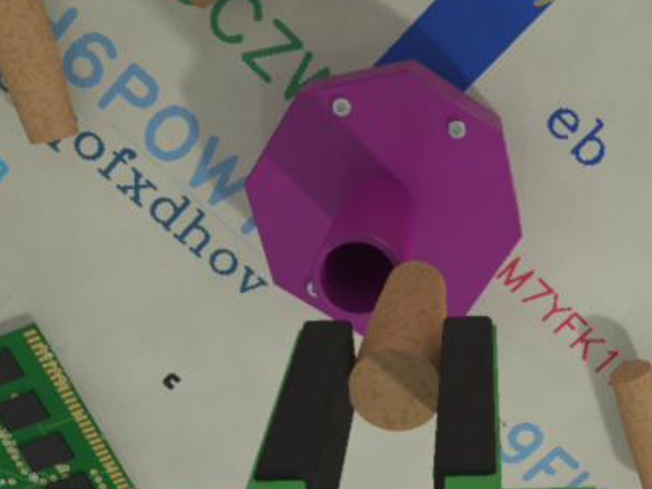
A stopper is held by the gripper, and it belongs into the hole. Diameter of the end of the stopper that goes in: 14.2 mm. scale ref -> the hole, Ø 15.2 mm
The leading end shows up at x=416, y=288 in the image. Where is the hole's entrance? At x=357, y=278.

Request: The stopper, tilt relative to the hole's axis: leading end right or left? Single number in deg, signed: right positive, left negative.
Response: 0
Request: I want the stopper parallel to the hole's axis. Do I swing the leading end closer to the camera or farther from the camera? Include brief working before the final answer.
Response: If it were straight, the stopper would be seen about 21° from end-on
It's seen about 24° from end-on
Its rear end leans 24 - 21 = 3° farther from the camera, so its leading end points closer to the camera
Answer: Farther
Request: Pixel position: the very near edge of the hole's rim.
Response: x=366, y=243
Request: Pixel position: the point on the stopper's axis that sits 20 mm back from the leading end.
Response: x=406, y=333
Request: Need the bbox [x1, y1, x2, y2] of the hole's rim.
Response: [319, 241, 396, 313]
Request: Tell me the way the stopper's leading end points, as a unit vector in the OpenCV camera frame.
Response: [0.01, -0.41, 0.91]
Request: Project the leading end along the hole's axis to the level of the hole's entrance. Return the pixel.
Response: x=416, y=284
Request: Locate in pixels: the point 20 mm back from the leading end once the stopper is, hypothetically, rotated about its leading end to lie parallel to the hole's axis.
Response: x=408, y=327
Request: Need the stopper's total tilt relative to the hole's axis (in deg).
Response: 4
